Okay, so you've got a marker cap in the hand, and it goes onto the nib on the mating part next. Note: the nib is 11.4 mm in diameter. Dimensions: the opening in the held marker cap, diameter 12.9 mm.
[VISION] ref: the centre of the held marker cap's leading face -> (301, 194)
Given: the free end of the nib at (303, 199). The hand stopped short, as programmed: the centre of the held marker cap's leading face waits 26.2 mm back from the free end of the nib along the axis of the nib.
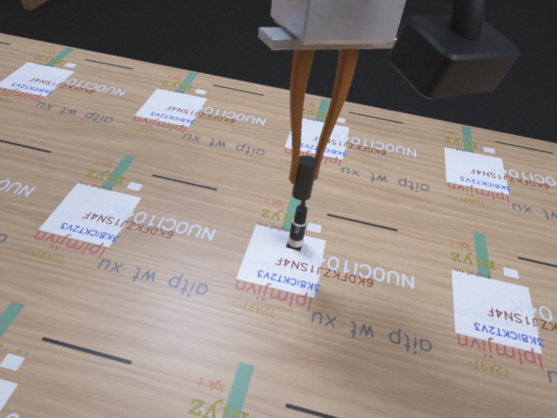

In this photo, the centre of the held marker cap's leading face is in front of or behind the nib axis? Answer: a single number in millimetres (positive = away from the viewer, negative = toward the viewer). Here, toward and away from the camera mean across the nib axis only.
-30.1
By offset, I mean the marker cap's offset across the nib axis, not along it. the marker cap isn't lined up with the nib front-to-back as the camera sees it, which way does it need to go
back, away from the camera
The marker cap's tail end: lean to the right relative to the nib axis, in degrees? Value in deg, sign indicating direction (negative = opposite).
0
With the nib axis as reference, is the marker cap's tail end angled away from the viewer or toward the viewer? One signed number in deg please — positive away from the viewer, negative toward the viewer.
-2
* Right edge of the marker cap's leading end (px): (310, 196)
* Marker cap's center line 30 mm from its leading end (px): (307, 163)
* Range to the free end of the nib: 36.6 cm
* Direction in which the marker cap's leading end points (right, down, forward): [-0.12, 0.76, 0.64]
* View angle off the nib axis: 54°
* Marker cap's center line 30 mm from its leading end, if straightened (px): (307, 162)
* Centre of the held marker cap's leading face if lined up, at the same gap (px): (308, 175)
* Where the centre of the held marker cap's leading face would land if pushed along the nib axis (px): (296, 220)
